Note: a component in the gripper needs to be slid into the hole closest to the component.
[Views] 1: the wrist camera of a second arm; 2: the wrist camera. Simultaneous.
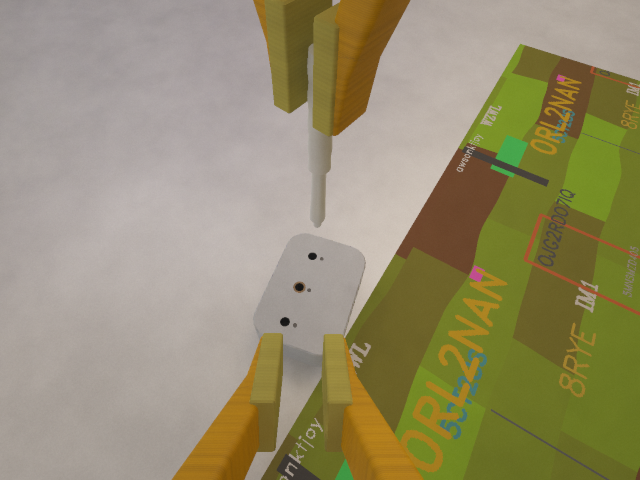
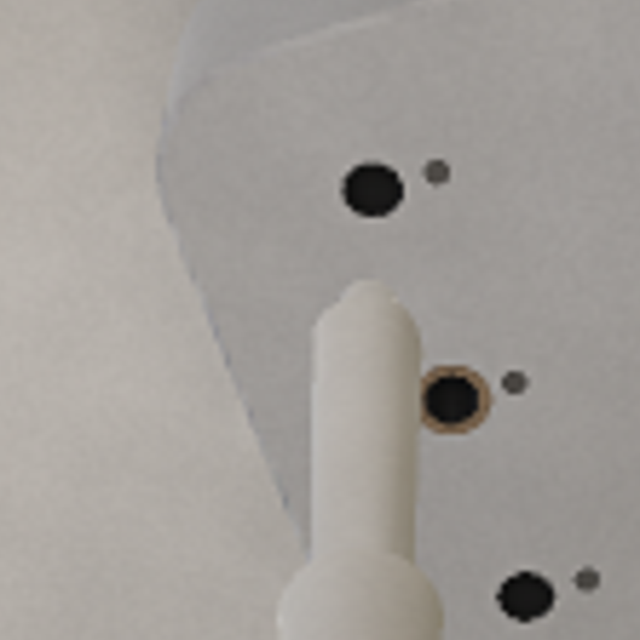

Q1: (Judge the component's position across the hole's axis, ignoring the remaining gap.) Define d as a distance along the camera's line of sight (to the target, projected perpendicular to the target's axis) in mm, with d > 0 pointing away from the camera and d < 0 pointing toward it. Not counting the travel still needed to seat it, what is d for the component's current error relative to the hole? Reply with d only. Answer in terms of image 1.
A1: 2.5
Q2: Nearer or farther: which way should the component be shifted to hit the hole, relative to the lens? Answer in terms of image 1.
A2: Nearer
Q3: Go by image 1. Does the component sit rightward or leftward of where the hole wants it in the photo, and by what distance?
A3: Rightward, 2.0 mm
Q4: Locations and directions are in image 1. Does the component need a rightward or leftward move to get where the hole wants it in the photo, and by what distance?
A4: Leftward, 2.0 mm
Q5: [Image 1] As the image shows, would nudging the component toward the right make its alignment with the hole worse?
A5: Yes
